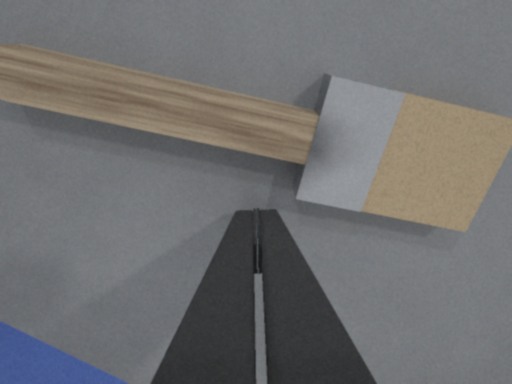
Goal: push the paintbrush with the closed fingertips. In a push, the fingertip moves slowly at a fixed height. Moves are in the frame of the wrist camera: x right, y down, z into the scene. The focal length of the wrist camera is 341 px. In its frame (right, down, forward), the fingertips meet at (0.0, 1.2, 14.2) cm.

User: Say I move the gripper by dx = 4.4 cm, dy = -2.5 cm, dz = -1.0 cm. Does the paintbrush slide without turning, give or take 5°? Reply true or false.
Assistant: false

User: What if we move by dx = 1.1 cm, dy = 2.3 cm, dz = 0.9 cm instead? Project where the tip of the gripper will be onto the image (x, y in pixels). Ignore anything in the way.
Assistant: (280, 271)
